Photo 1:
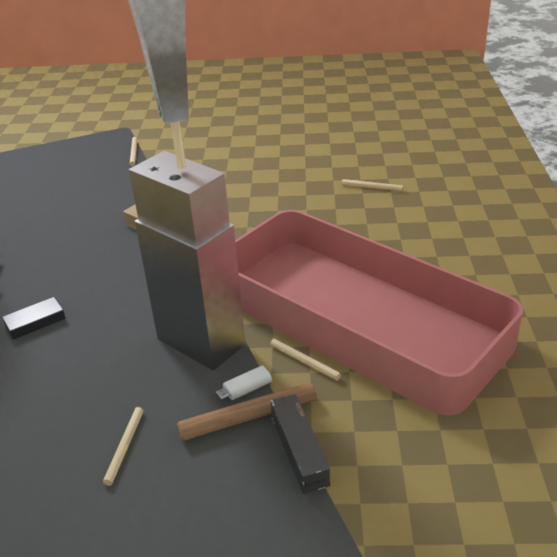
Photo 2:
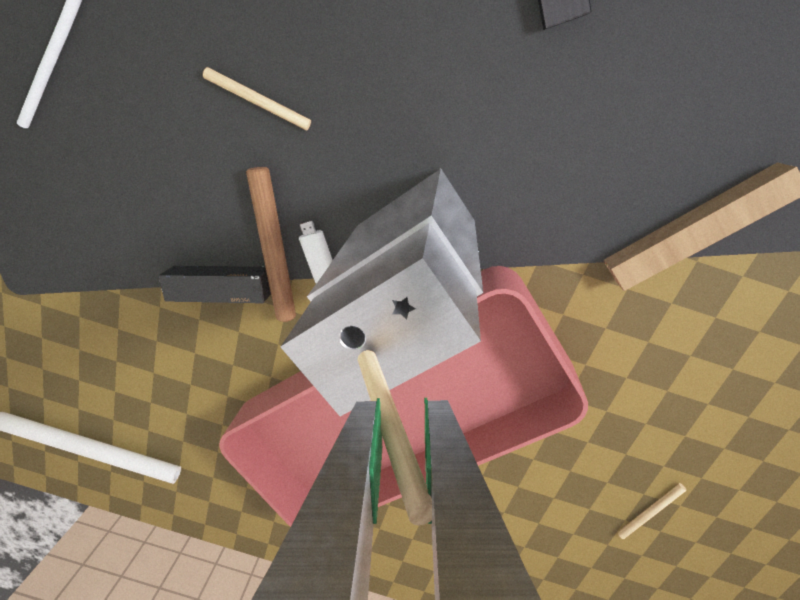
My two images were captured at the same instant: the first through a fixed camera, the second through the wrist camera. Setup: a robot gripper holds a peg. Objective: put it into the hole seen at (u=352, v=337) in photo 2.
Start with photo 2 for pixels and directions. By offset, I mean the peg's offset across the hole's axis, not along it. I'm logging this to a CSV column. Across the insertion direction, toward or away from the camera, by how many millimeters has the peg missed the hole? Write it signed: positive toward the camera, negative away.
-3.4

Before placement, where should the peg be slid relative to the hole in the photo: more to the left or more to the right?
It should be slid more to the left.

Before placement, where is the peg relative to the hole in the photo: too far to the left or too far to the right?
It's too far to the right.

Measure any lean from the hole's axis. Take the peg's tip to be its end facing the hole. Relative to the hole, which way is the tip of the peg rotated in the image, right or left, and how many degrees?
Left, 19.9 degrees

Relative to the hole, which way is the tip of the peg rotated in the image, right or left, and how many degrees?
Left, 19.9 degrees
